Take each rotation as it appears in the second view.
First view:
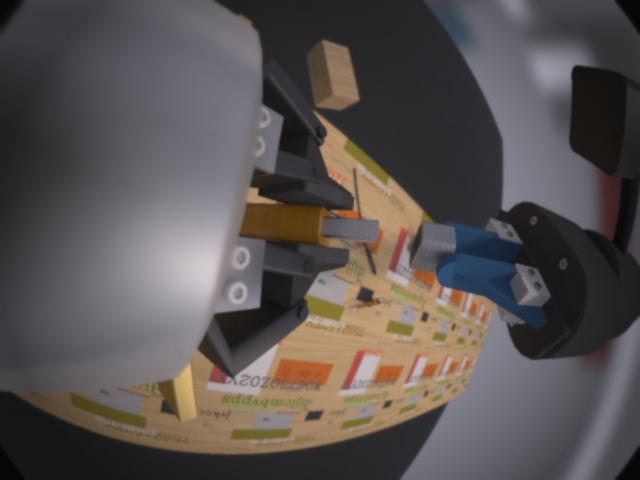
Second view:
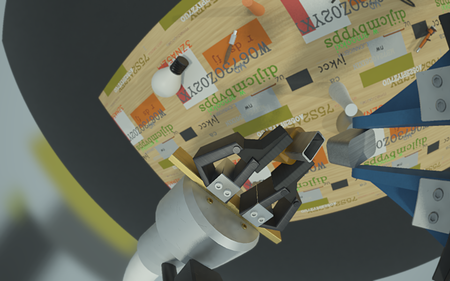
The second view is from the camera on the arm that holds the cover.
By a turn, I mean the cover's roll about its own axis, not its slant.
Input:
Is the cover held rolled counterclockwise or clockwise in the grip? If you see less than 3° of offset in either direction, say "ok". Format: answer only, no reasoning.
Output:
counterclockwise
